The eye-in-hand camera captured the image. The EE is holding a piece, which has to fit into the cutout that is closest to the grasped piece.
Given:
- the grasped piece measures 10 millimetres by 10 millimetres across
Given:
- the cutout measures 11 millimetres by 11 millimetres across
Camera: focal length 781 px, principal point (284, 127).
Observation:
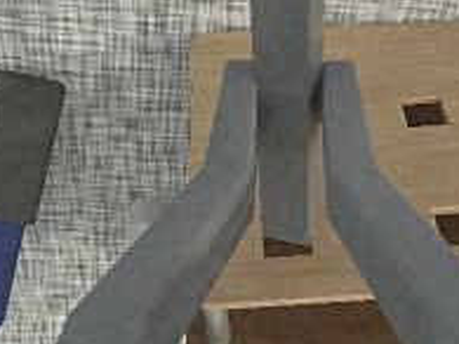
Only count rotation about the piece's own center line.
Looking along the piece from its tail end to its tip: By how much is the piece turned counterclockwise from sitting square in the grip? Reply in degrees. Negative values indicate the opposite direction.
-15.7
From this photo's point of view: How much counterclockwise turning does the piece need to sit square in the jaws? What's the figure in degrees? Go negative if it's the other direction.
15.7
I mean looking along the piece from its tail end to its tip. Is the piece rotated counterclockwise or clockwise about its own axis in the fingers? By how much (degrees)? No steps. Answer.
15.7 degrees clockwise
